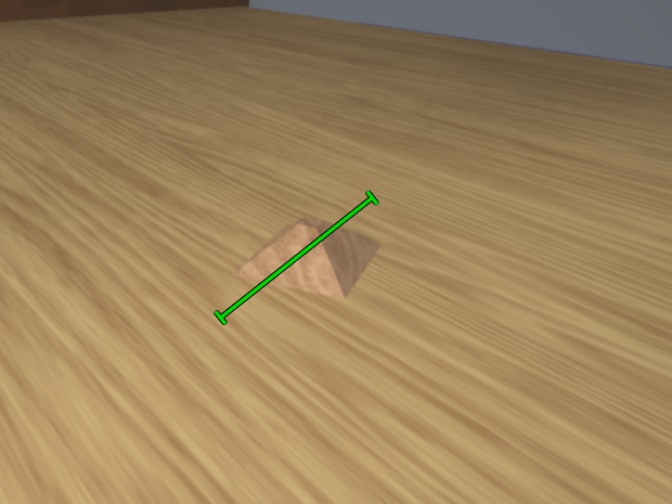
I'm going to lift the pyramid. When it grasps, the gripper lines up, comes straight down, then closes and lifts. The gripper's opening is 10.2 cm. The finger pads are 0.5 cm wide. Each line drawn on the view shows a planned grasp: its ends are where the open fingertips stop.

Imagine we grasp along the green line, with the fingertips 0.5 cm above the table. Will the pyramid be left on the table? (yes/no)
yes
